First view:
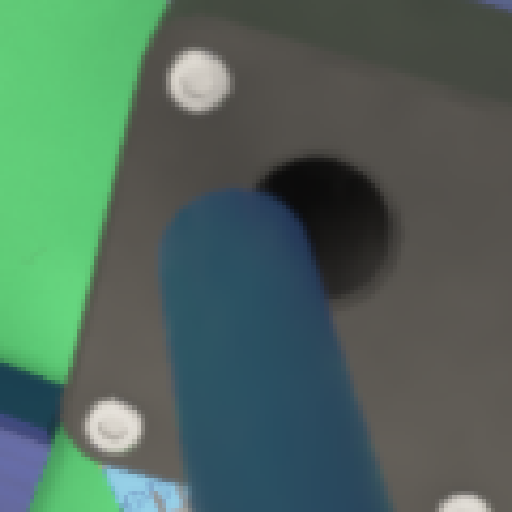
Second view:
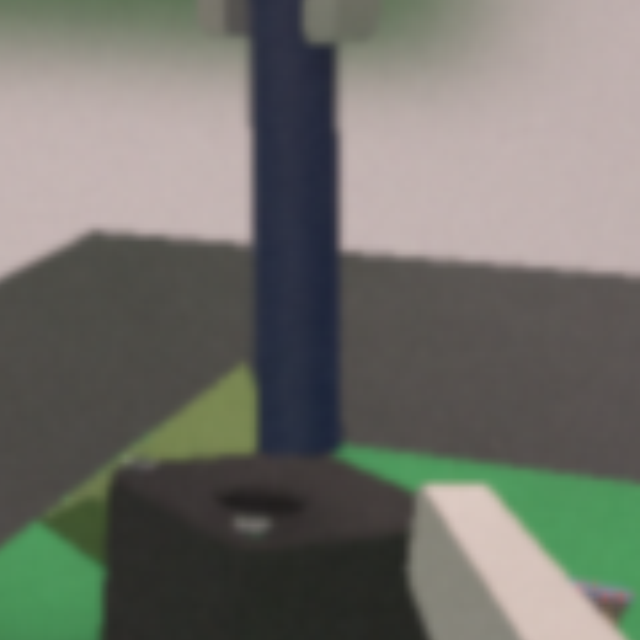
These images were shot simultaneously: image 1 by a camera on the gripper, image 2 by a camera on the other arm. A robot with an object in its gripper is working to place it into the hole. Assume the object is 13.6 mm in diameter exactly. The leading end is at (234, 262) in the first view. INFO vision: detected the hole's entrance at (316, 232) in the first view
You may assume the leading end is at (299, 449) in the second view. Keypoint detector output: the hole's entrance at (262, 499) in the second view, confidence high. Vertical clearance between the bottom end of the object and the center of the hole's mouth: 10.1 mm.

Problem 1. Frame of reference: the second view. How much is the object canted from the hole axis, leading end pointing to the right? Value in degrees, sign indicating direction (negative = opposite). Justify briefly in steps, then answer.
Leading end at (299, 449)
50 mm back along its center line: (294, 121)
If it were straight, that would be at (331, 121)
The difference has a component of 37.0 px to the left
At about 6.75 px/mm, that's 37.0 / 6.75 = 5.5 mm
Its back end leans asin(5.5 / 50) = 6° that way, so its leading end points to the right
Answer: 6
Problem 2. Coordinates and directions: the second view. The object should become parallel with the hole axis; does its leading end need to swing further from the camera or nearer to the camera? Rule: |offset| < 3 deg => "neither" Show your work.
If it were straight, the object would be seen about 75° from end-on
It's seen about 82° from end-on
Its back end leans 82 - 75 = 7° further from the camera, so its leading end points nearer to the camera
Answer: further
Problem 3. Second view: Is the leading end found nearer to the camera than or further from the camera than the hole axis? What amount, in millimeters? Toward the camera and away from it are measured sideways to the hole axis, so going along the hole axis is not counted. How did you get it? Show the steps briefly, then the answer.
The second view: leading end at (299, 449), hole at (262, 499)
The first view: leading end at (234, 262), hole at (316, 232)
Let g be the gap along the axis, d the offset away from the second view's camera, and s the offset to the right in the second view
s ≈ 5.1 mm
In the second view it looks 8.3 mm out along the axis: 0.96 g + 0.29 d = 8.3
In the first view it looks -6.9 mm across the axis (right is positive): 0.74 d - 0.67 s = -6.9
Solving: g = 10.1 mm, d = -4.7 mm
Answer: nearer, 4.7 mm
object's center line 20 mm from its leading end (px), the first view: (252, 345)
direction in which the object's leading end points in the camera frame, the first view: [-0.17, -0.47, 0.86]
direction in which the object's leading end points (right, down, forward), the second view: [0.04, 0.98, 0.20]
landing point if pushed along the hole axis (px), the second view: (293, 510)
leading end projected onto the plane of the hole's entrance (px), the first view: (242, 227)
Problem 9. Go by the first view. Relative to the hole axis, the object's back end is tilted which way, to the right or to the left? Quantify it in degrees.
right, 9 deg
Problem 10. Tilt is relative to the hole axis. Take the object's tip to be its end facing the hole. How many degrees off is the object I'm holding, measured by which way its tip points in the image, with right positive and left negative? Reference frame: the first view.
-9°
